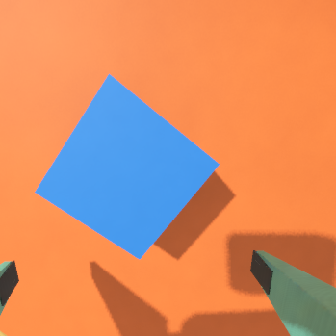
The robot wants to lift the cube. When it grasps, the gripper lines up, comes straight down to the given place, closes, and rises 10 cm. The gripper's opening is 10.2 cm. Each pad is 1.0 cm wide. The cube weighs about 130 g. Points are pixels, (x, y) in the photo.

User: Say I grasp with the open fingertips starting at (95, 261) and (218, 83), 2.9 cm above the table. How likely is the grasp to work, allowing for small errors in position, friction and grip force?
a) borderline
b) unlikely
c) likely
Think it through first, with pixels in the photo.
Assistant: Way in: clear.
The fingers overlap it by 2.3 cm from their tips.
Width at the pads: 5.2 cm
Once gripped, the pads press on it head-on.
Weight: about 130 g
Center of mass: (126, 165), 1.4 cm horizontally from the middle of where it's gripped
The pads can hold that.
Answer: c
